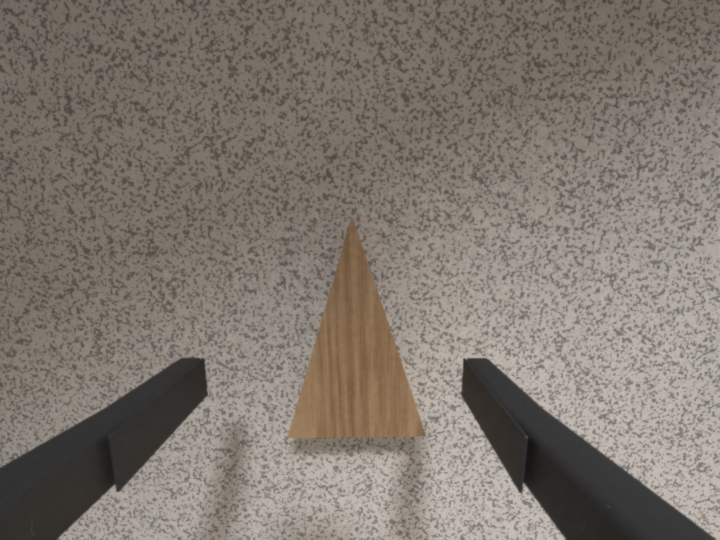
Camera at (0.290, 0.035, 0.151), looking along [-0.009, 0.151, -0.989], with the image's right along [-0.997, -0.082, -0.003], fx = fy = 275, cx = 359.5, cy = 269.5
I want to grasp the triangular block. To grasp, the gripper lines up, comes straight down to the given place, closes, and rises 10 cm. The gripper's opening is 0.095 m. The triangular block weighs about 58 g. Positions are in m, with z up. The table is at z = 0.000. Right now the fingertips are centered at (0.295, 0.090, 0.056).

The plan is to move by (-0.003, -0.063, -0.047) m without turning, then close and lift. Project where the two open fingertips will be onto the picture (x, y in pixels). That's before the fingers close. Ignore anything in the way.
(262, 212) and (450, 212)

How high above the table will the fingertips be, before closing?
0.009 m

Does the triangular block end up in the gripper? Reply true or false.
true
